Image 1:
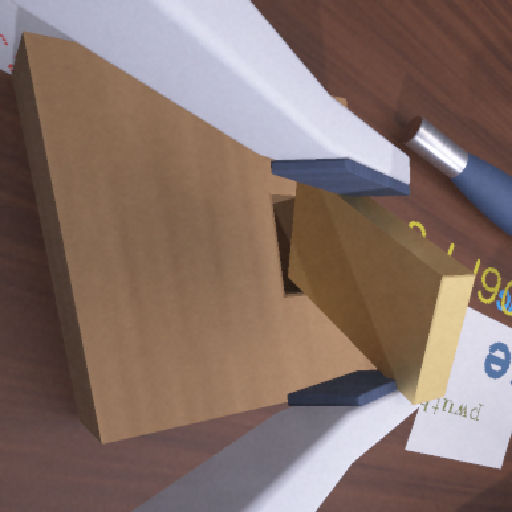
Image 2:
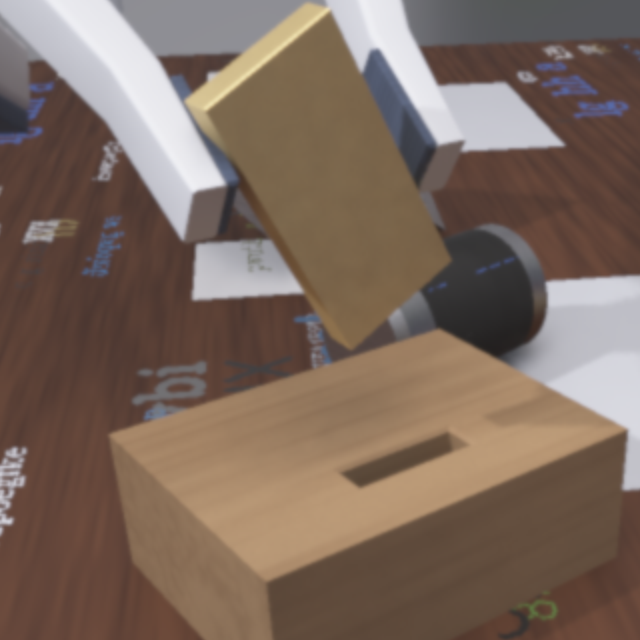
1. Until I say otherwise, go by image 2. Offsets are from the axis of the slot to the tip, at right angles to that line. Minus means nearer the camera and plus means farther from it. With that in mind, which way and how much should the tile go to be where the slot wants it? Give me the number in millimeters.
-6.2 mm
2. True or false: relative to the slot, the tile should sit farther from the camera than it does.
False
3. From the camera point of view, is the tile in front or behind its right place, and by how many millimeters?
Behind, 6.2 mm
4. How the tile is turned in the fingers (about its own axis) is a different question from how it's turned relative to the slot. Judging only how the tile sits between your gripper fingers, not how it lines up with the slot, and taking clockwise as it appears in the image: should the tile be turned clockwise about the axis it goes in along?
Yes
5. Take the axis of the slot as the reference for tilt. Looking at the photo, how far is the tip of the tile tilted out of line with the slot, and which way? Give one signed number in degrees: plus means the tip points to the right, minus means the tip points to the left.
22°
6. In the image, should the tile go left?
No
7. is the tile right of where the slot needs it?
no
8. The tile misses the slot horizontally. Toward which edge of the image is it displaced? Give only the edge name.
left
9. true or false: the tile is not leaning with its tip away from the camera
false
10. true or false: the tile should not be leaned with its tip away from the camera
true
